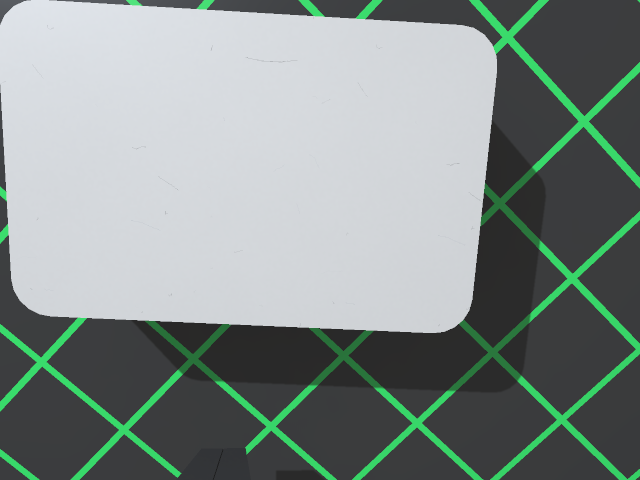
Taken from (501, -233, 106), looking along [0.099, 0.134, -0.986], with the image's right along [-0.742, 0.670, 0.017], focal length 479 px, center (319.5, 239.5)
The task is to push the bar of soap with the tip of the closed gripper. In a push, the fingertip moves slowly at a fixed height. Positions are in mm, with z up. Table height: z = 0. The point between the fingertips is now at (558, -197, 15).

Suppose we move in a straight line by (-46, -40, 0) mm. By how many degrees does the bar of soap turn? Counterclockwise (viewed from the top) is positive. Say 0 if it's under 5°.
0
